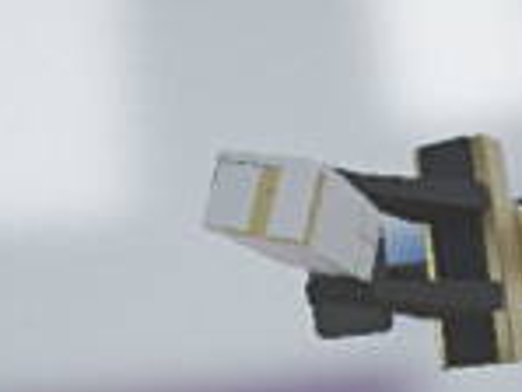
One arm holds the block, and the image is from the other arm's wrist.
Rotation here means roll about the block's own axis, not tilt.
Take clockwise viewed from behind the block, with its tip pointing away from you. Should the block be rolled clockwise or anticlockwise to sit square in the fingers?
Clockwise
